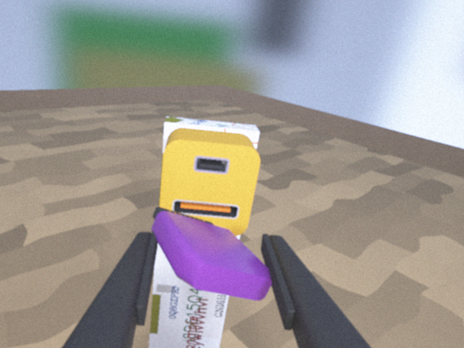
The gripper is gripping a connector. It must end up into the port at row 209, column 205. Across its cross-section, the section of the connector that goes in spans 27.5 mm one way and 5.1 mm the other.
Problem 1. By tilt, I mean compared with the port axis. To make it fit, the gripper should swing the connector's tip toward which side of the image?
Right
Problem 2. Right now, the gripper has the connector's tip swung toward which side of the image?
Left
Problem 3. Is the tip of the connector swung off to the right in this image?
No.
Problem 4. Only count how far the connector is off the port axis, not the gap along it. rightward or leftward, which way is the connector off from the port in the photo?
leftward
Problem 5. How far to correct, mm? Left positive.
-9.6 mm
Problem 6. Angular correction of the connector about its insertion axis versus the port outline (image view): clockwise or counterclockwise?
counterclockwise
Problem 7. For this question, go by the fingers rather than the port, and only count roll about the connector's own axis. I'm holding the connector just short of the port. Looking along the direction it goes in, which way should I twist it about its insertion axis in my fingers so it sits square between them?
Counterclockwise
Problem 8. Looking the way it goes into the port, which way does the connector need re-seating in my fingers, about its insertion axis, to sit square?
Counterclockwise
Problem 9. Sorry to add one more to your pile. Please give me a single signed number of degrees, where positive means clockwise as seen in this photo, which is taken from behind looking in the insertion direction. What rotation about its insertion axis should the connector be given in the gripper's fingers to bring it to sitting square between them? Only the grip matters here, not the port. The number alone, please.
-24
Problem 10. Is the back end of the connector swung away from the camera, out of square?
No
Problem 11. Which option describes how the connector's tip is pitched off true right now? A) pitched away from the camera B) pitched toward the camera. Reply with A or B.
A
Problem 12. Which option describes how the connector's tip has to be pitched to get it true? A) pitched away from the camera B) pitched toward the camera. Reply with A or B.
B
